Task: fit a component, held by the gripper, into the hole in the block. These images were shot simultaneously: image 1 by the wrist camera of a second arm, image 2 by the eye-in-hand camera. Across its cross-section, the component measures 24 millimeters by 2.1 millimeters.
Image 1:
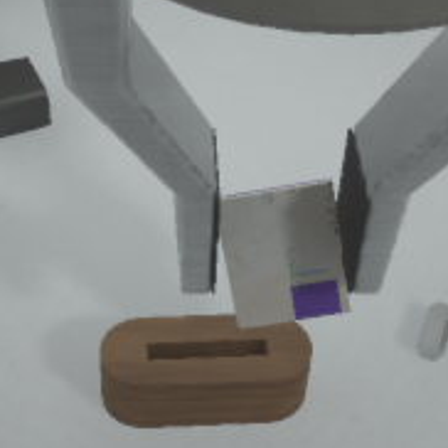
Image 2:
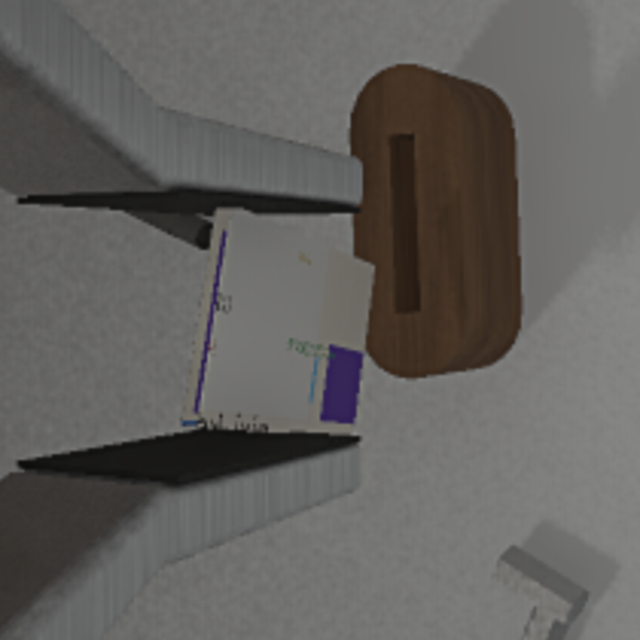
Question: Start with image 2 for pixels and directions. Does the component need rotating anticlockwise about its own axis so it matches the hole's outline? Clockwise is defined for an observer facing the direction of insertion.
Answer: yes
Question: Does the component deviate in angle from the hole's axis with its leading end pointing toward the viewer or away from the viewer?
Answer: away
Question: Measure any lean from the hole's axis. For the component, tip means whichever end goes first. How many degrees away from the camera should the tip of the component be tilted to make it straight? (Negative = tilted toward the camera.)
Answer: -13°
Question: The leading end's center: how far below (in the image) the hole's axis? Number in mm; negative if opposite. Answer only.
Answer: +18.2
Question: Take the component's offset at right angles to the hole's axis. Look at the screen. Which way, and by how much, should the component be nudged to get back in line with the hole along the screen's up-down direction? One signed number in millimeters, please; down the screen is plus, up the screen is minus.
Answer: -18.2 mm
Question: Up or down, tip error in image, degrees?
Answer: Down 11°
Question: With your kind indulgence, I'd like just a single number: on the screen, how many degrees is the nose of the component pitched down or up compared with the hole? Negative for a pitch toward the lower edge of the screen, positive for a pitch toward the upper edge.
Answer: -11°
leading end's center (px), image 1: [294, 318]
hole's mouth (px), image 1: [207, 349]
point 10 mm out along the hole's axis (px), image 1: [209, 318]
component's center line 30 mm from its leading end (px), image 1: [273, 198]
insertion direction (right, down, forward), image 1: [-0.02, 0.74, 0.67]
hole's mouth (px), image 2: [403, 222]
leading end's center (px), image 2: [357, 350]
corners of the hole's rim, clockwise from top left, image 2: [387, 135], [412, 132], [419, 311], [394, 312]
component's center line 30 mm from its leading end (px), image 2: [218, 316]
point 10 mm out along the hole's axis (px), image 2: [355, 219]
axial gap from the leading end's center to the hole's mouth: 9.8 mm
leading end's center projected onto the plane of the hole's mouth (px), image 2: [404, 345]
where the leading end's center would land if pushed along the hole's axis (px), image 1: [290, 348]
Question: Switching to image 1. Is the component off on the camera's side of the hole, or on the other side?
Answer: the other side
